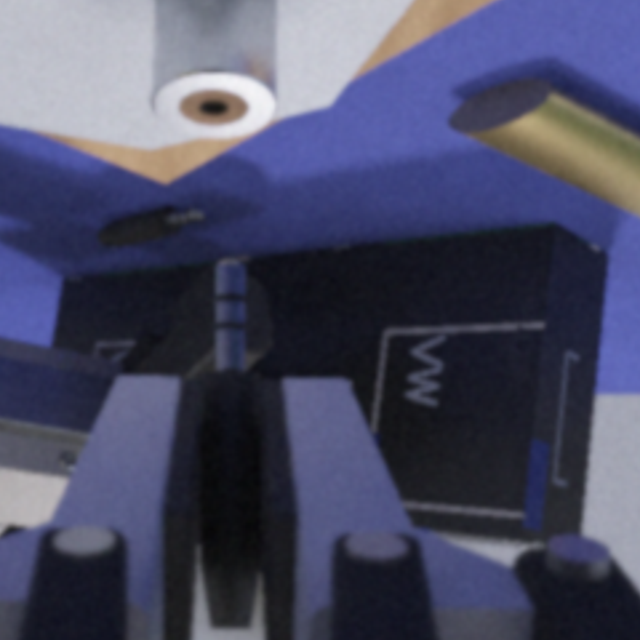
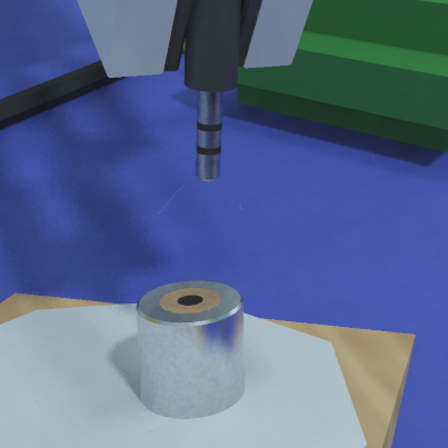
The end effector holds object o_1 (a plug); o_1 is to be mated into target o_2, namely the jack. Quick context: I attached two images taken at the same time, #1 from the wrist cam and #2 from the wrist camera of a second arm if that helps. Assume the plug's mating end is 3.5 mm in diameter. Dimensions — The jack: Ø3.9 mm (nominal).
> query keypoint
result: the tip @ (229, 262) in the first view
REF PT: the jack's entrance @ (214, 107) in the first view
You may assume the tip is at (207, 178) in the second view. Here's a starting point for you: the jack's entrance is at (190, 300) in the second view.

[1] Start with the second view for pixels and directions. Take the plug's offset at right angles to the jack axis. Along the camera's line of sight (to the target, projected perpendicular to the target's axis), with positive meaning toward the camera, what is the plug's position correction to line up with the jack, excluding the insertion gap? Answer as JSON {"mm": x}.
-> {"mm": -2.4}
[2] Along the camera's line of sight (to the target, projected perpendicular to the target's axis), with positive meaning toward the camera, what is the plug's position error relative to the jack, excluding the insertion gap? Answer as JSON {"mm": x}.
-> {"mm": 2.4}
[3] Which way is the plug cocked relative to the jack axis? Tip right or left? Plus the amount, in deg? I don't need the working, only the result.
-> Left, 3 degrees
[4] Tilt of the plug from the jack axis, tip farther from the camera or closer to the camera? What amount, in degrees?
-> Farther, 7 degrees
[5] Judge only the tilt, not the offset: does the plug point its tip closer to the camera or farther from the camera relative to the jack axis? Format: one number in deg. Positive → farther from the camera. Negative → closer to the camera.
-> +7
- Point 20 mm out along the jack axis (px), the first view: (211, 254)
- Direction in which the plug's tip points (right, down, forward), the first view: [0.00, -0.98, 0.19]
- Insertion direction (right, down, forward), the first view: [0.02, -0.95, 0.32]
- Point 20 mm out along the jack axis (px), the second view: (185, 172)
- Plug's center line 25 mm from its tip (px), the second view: (213, 5)
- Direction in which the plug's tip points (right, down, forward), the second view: [-0.09, 0.94, 0.33]
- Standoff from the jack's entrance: 19.7 mm
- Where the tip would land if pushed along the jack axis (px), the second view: (211, 305)
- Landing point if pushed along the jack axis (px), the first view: (231, 121)
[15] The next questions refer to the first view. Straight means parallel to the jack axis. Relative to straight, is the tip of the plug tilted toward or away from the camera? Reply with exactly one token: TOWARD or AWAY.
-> TOWARD
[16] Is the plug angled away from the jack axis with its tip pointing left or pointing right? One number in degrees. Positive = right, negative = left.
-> -1
